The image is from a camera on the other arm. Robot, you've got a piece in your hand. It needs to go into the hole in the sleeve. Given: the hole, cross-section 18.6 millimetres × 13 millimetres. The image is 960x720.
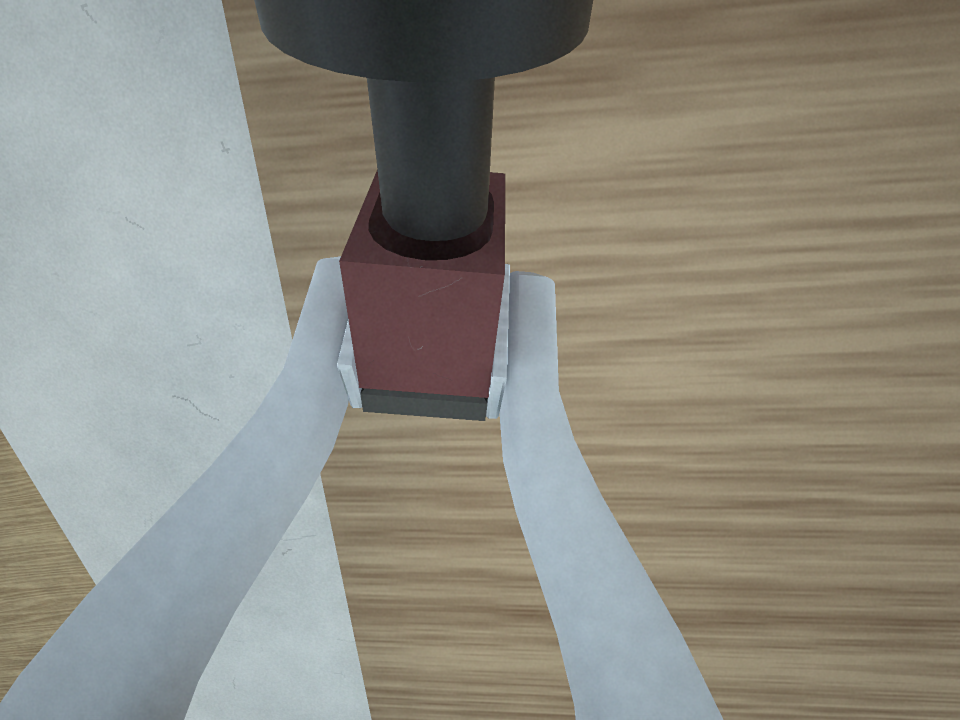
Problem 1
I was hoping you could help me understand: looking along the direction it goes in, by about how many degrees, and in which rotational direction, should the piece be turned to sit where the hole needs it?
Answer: 3° clockwise

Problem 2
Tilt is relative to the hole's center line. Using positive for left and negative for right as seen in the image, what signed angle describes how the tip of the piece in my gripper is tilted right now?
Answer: -2°

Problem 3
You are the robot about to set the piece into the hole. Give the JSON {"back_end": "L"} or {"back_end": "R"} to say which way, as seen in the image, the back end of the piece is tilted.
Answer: {"back_end": "L"}

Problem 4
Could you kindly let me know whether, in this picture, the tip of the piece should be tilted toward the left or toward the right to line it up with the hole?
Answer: The tip should be tilted toward the left.
